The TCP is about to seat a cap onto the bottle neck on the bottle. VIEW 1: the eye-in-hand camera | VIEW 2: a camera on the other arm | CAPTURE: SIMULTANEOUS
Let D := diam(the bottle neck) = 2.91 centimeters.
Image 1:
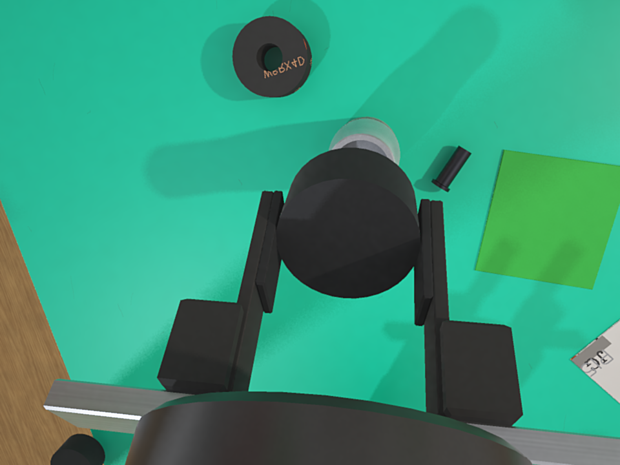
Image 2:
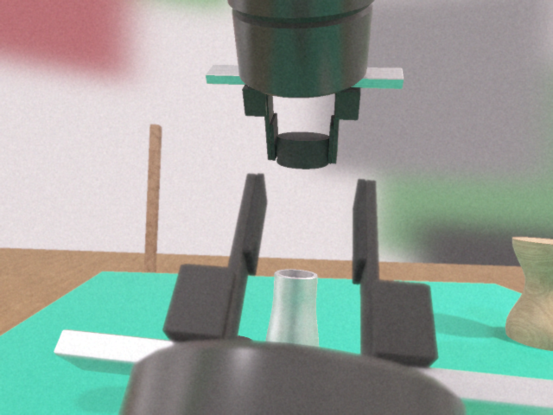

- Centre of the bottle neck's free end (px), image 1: [360, 169]
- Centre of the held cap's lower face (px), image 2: [302, 162]
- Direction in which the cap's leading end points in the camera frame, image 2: [-0.02, 0.94, 0.34]
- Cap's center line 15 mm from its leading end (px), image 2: [303, 140]
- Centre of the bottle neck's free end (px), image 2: [296, 273]
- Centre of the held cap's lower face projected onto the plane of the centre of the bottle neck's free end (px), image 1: [360, 169]
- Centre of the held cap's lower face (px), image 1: [351, 206]
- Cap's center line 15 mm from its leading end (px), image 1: [347, 237]
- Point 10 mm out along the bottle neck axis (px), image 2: [297, 258]
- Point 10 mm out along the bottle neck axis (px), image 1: [359, 172]

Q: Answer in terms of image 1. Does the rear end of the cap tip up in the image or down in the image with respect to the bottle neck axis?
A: Down

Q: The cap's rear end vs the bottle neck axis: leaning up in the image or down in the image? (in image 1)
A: Down
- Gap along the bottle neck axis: 74 mm
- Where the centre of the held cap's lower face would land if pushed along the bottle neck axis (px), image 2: [296, 273]

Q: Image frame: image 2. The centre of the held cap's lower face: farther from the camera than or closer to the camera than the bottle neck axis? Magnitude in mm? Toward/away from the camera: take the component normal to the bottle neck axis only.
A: 0 mm
